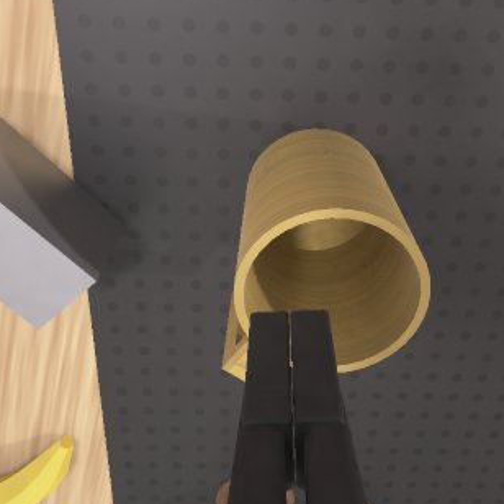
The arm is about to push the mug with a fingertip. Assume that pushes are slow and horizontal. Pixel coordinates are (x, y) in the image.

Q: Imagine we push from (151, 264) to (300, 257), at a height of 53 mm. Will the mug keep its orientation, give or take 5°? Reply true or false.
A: true
